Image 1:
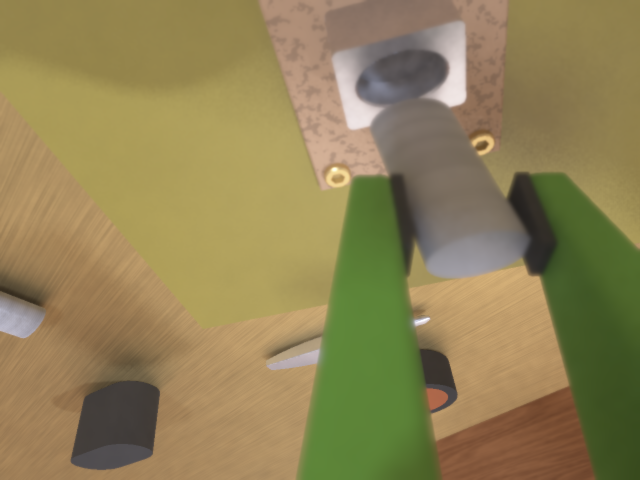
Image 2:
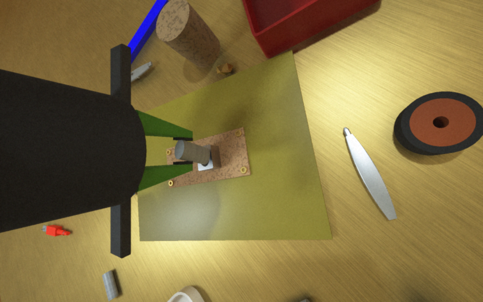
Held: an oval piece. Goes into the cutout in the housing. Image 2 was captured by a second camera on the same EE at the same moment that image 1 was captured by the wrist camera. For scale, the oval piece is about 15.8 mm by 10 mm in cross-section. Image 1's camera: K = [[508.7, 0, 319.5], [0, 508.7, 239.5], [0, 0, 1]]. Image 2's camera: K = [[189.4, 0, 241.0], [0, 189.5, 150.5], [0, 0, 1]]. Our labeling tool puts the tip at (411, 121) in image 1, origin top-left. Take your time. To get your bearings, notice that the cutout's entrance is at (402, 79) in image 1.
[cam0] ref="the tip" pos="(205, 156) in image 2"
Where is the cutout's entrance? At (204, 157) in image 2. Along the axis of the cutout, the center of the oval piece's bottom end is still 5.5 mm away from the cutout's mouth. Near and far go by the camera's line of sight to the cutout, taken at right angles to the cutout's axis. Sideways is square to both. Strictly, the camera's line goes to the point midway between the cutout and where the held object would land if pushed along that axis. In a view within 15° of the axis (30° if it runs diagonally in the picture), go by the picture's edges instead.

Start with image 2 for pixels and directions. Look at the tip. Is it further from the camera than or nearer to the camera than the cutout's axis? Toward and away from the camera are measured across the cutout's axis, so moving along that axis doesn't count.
nearer
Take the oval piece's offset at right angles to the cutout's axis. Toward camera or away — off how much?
5 mm toward the camera.
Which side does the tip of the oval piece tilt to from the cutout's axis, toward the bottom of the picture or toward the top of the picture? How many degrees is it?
5° down
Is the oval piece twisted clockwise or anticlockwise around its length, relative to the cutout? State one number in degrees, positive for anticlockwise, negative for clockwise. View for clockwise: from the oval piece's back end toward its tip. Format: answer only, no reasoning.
-12
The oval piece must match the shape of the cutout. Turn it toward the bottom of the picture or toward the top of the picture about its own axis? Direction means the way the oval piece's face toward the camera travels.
up
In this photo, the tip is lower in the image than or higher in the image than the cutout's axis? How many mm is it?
2 mm higher
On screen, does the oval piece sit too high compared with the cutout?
Yes
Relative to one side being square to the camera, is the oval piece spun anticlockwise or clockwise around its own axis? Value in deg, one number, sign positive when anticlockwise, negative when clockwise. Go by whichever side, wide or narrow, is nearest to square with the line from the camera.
+11
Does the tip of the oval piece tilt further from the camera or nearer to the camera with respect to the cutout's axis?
nearer
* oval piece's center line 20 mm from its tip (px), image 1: (448, 194)
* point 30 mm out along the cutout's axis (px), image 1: (440, 195)
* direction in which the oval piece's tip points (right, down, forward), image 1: [-0.18, -0.74, 0.65]
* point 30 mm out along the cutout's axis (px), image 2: (182, 155)
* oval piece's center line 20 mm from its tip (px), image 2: (190, 152)
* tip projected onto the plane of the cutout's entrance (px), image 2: (208, 156)
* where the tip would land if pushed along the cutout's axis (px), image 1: (405, 104)
